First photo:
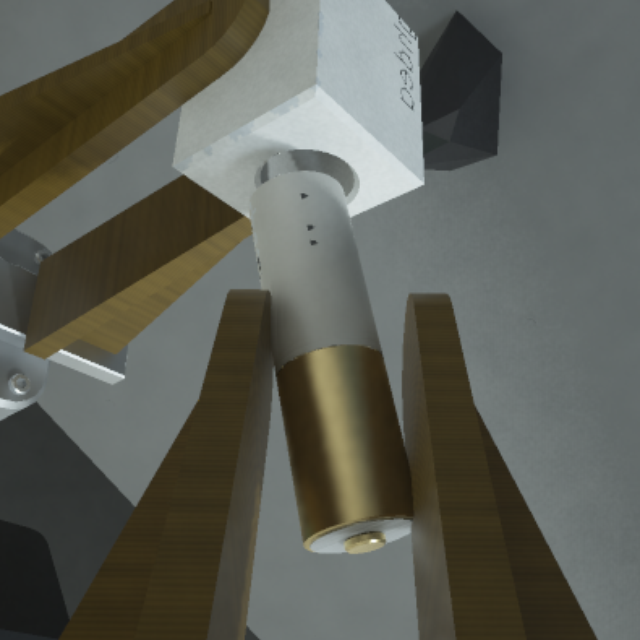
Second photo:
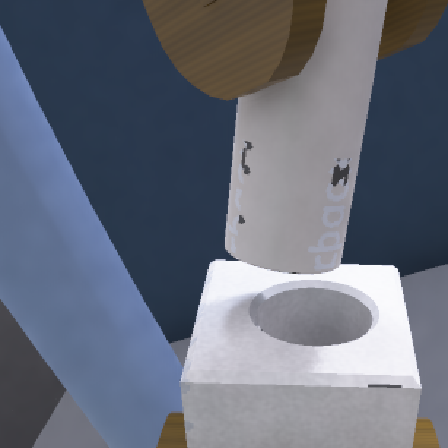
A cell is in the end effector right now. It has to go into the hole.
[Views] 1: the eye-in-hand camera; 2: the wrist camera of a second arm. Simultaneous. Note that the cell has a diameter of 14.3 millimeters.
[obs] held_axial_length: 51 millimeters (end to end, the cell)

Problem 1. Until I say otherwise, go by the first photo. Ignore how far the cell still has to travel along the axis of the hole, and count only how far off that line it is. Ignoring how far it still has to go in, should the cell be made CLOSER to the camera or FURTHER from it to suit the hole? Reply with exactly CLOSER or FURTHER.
FURTHER
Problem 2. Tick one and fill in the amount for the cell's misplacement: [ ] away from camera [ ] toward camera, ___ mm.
Toward camera, 4 mm
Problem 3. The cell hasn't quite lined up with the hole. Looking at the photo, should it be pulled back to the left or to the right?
It should be pulled back to the right.
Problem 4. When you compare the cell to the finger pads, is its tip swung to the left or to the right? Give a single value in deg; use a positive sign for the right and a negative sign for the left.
-11.7
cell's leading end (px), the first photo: [296, 200]
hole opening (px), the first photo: [307, 184]
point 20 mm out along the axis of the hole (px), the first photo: [301, 294]
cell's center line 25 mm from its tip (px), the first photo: [326, 349]
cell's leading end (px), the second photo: [282, 256]
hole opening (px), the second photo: [314, 310]
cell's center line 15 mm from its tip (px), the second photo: [300, 124]
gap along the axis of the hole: 6 mm
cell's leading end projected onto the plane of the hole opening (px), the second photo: [282, 302]
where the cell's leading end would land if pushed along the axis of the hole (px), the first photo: [298, 166]
